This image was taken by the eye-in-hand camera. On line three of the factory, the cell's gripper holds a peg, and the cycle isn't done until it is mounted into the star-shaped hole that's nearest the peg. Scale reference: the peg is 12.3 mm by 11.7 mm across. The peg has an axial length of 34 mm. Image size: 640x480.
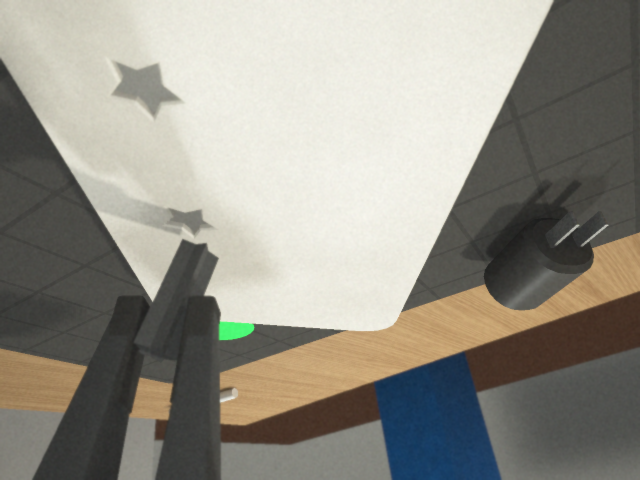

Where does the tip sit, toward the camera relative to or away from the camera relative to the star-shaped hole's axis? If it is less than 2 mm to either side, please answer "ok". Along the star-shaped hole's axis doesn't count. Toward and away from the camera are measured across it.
Away
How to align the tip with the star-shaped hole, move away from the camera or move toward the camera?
Toward
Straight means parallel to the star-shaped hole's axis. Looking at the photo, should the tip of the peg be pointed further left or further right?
It should be pointed further left.
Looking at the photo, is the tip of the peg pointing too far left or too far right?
It's pointing too far right.
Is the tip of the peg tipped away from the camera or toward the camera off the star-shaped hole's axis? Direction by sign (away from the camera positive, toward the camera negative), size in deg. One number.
1
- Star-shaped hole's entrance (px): [188, 222]
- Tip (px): [198, 250]
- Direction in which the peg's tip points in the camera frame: [0.20, -0.80, 0.57]
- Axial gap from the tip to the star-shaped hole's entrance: 7 mm
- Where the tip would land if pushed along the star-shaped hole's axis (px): [202, 232]
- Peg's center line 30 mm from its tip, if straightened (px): [177, 346]
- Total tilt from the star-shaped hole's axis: 9 deg
